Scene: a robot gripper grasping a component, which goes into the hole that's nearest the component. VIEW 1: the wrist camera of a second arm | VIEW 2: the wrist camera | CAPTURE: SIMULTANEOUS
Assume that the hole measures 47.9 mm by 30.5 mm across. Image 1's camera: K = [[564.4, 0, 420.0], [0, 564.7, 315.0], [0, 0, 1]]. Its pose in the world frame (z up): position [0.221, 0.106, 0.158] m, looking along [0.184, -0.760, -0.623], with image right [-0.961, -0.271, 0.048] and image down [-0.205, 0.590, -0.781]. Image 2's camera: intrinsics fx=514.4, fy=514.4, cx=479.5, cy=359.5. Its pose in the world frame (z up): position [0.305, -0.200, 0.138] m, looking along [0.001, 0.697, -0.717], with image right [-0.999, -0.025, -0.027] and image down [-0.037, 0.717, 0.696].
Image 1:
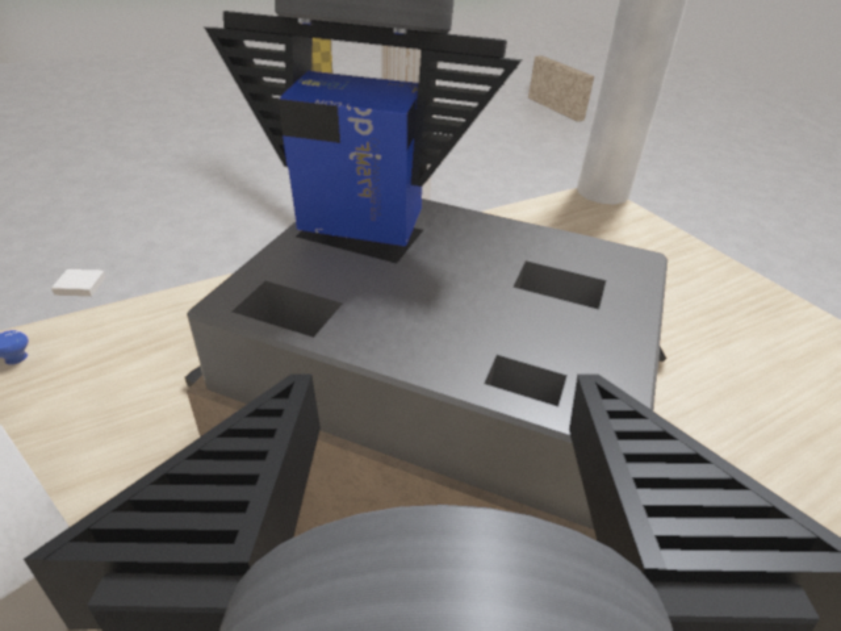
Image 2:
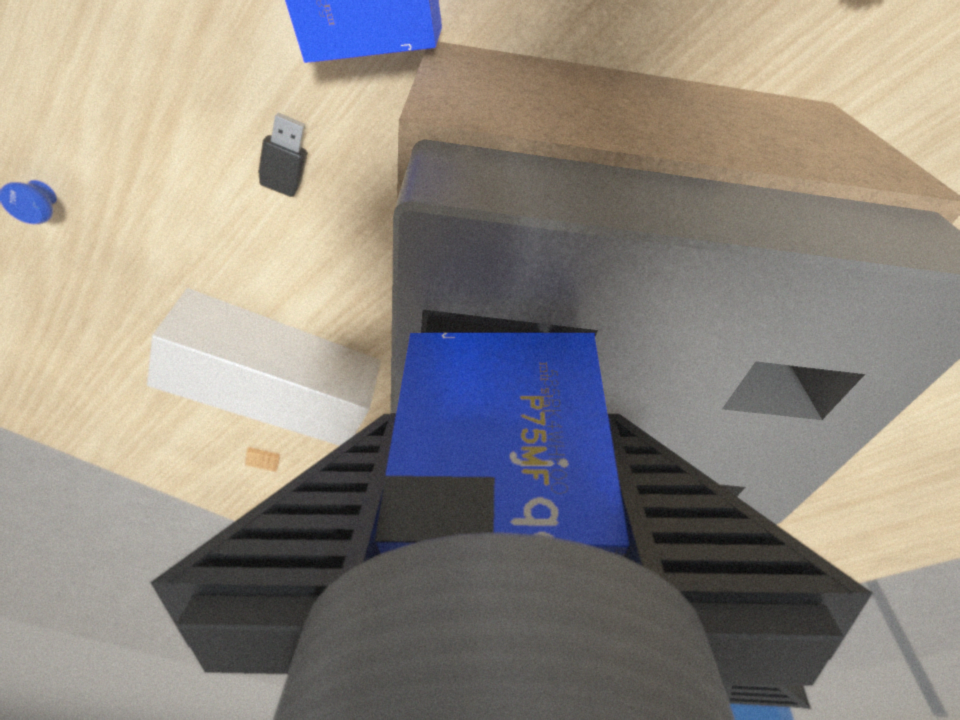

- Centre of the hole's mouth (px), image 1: (360, 233)
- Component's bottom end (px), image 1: (361, 219)
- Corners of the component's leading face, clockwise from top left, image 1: (321, 194), (421, 208), (405, 246), (296, 229)
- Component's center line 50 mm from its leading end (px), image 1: (354, 104)
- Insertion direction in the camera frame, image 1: [-0.05, 0.78, 0.62]
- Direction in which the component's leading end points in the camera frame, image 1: [-0.02, 0.74, 0.67]
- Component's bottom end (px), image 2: (501, 370)
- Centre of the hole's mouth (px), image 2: (502, 359)
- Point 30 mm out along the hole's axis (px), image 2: (502, 444)
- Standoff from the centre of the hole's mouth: 6.0 mm
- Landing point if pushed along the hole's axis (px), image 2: (501, 355)
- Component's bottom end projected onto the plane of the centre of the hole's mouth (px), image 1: (361, 231)
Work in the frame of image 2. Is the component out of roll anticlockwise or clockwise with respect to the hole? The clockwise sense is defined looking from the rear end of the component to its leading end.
Anticlockwise
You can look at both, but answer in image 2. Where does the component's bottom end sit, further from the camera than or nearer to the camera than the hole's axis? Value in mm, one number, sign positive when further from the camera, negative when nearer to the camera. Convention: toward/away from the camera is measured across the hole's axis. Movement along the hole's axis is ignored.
-1.9
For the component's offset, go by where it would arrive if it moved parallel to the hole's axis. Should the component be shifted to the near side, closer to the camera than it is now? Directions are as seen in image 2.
No
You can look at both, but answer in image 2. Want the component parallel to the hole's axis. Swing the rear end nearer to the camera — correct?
Yes
